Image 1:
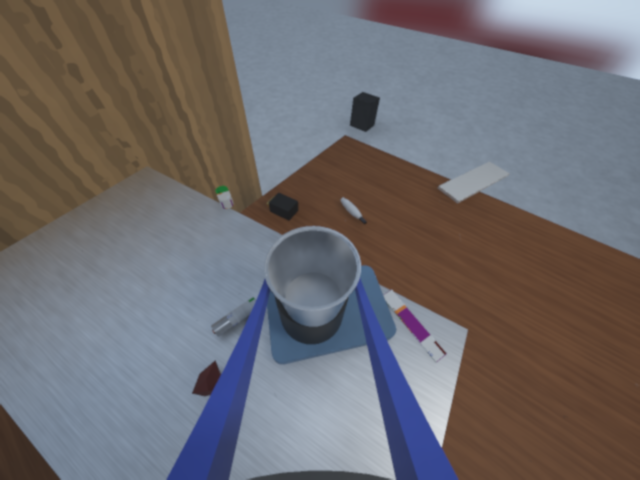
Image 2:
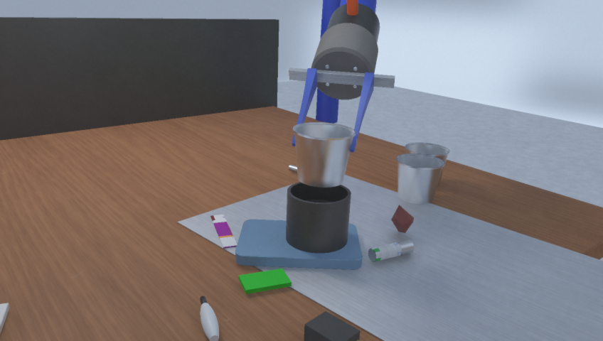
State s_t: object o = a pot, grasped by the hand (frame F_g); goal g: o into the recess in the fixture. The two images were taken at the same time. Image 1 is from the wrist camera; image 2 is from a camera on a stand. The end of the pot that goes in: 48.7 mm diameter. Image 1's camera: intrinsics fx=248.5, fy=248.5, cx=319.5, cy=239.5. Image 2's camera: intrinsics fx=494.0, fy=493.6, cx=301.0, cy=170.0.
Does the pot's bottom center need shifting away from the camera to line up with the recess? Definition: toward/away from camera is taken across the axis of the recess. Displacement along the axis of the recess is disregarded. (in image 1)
Yes
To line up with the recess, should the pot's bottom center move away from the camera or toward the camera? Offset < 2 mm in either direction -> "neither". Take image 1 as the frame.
Away
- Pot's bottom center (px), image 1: (313, 297)
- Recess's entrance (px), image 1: (311, 289)
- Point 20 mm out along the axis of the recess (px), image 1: (312, 278)
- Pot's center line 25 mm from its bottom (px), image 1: (313, 283)
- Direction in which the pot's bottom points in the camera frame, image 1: [-0.01, 0.61, 0.79]
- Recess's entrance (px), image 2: (319, 191)
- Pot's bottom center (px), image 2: (320, 179)
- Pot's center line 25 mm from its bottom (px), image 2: (322, 156)
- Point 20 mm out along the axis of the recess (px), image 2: (320, 173)
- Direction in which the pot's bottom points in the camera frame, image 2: [-0.05, 0.94, 0.33]
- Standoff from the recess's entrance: 0.0095 m
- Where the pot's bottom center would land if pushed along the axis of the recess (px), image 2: (320, 187)
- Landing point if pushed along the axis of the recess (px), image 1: (313, 302)
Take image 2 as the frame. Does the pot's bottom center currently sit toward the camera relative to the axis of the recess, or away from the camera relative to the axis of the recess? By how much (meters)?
0.0123 m away
